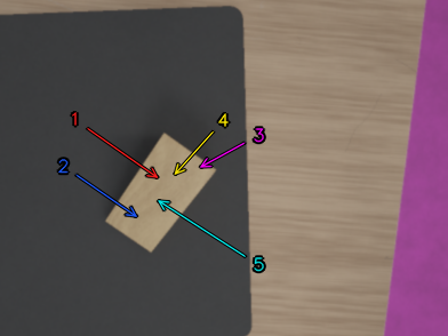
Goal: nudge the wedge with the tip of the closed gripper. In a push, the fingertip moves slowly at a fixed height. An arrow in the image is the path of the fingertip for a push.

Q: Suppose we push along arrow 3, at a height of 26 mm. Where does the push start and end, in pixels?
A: From (244, 143) to (201, 166)

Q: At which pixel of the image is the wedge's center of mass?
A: (165, 184)

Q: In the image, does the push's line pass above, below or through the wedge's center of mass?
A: Through it

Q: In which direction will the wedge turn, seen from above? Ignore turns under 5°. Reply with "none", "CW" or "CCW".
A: none
